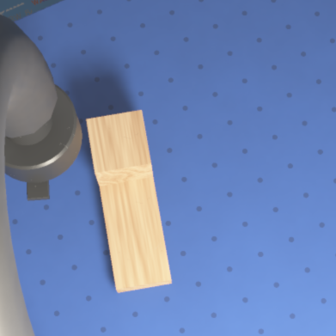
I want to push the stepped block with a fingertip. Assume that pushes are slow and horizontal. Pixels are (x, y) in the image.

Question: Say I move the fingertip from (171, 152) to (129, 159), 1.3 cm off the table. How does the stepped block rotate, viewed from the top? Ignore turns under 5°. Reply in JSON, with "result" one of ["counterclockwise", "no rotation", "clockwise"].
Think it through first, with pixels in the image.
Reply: In the image, it goes mostly left.
The center of mass is at (126, 182).
The push's line passes above the center of mass.
Pushing left, above the center of mass, turns it counterclockwise.
Answer: {"result": "counterclockwise"}
